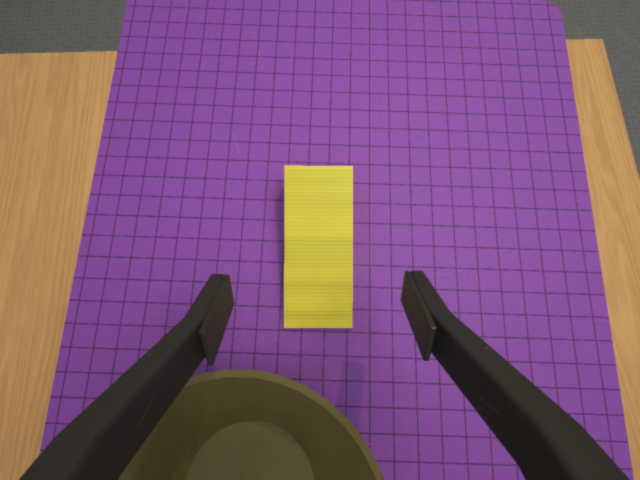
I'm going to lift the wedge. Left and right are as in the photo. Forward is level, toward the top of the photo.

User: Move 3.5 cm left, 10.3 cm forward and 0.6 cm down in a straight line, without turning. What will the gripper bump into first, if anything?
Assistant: Nothing
